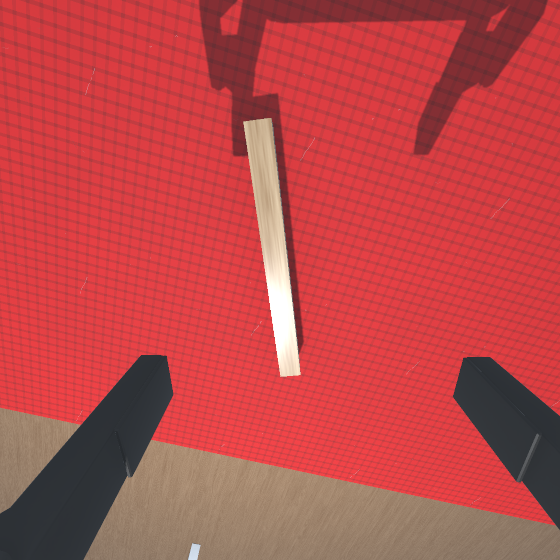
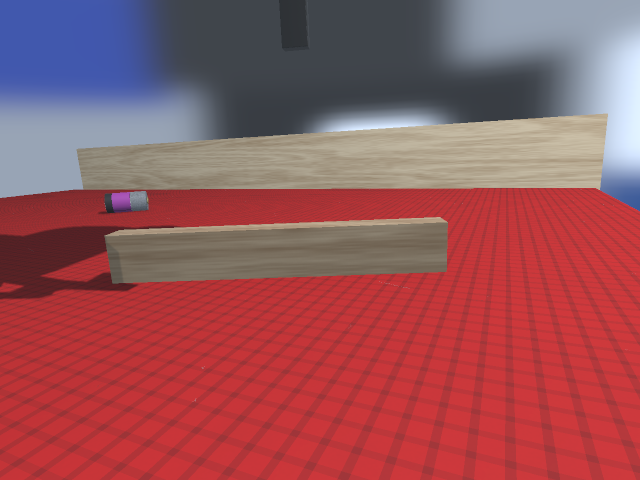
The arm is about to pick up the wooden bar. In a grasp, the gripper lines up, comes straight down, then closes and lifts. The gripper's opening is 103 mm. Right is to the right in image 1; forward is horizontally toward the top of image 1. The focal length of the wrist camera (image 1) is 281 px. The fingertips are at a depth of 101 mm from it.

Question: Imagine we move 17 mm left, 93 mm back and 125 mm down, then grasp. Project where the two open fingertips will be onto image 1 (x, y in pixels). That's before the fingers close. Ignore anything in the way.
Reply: [219, 366] and [334, 366]

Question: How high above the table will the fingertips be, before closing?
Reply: 13 mm

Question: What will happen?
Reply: It's held firmly, and lifts cleanly.

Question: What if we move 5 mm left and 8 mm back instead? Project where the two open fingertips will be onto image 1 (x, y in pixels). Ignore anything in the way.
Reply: [159, 392] and [438, 394]
